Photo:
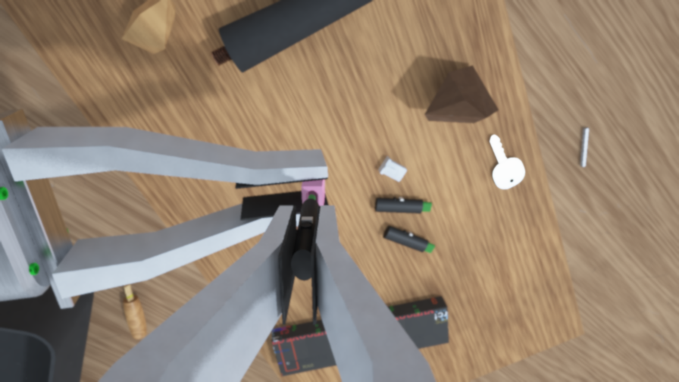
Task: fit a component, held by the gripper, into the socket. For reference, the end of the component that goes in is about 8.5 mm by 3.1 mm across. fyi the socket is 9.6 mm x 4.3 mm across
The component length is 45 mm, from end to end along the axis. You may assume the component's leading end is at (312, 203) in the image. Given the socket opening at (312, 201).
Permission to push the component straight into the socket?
Yes. It's lined up and straight, so guide it straight in.
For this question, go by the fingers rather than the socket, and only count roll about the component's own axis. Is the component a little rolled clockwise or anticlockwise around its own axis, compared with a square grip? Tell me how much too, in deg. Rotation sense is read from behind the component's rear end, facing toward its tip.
0.0°
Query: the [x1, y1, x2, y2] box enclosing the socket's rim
[307, 191, 317, 211]
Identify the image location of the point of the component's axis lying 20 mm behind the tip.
(308, 227)
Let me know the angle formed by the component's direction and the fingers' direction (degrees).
6.2
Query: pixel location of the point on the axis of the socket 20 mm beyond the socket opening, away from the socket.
(309, 225)
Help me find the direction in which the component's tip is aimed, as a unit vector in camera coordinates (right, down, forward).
[0.01, -0.42, 0.91]
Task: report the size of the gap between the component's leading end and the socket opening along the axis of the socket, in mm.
1.5
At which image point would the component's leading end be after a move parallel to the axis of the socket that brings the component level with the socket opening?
(312, 201)
